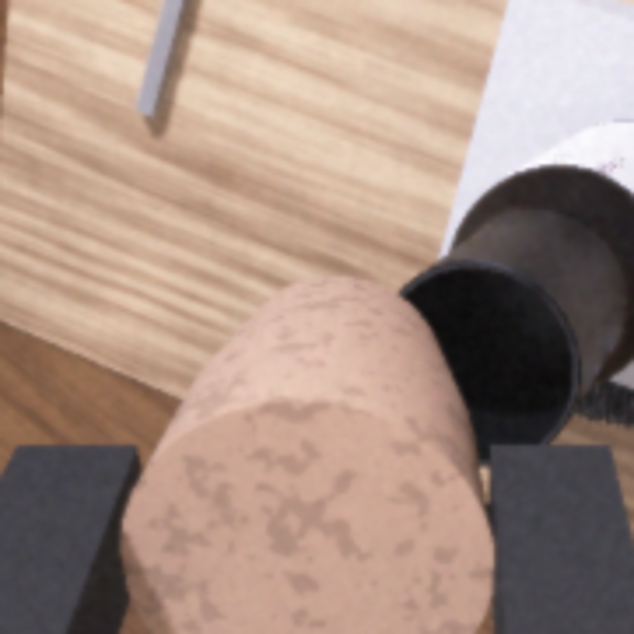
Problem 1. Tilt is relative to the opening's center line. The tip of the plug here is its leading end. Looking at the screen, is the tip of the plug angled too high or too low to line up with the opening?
Too high

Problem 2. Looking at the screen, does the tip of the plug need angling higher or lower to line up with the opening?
Lower

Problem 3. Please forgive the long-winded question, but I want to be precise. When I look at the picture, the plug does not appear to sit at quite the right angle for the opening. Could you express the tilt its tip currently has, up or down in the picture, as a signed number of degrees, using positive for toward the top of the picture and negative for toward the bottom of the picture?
+5.7°

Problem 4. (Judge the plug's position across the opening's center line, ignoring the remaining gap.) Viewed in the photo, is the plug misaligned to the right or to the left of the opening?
Left

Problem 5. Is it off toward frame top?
Yes

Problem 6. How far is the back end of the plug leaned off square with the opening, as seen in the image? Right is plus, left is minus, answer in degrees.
18.4°
